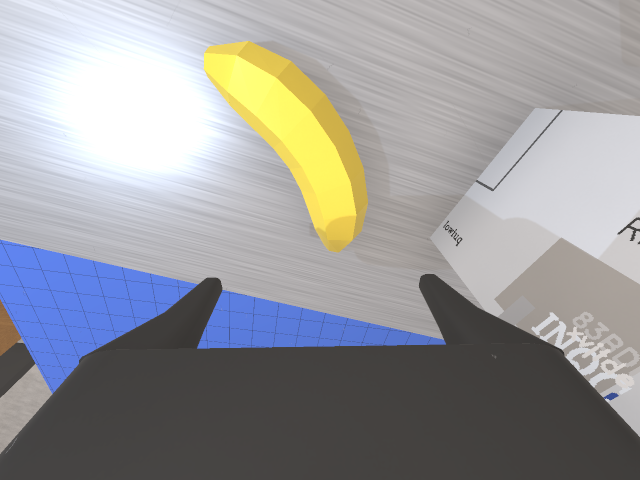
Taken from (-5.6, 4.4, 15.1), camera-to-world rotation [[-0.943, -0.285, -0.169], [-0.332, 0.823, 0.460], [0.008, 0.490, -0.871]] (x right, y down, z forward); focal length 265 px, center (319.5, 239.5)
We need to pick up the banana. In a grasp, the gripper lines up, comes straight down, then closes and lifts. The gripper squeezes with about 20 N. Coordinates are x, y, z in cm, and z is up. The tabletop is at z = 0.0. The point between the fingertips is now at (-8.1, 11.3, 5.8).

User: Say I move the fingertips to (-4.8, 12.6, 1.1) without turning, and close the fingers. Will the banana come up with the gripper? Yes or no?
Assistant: No

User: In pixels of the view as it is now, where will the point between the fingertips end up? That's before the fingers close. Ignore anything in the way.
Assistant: (259, 235)

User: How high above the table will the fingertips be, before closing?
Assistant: 1.1 cm
